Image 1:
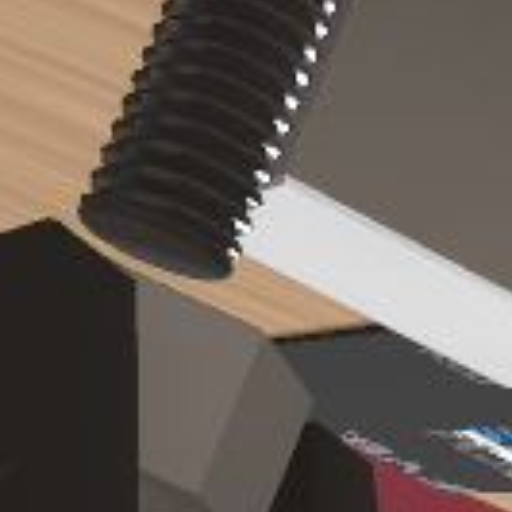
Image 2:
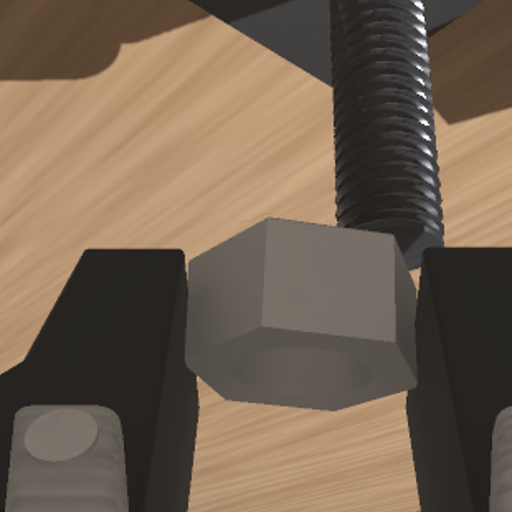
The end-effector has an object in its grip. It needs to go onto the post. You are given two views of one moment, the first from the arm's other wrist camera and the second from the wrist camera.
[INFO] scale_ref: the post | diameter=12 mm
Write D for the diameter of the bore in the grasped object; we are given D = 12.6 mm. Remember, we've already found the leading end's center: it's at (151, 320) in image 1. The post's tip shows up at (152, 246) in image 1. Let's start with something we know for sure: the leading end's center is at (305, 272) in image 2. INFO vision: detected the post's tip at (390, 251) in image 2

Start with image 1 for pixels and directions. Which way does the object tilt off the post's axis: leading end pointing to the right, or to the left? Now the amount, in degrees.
right, 1°

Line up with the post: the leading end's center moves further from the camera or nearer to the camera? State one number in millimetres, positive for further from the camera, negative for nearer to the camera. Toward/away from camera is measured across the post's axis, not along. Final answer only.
13.5

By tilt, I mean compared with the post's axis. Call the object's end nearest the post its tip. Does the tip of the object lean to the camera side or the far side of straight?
It leans to the far side, by 2°.

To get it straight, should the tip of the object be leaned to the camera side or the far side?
Lean it 2° to the camera side.

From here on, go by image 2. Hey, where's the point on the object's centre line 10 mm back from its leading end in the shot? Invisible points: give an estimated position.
(302, 371)

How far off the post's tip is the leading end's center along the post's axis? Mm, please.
7.6 mm

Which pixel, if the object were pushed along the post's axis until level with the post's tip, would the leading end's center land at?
(304, 204)

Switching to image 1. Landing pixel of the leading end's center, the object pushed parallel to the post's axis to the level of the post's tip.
(197, 209)
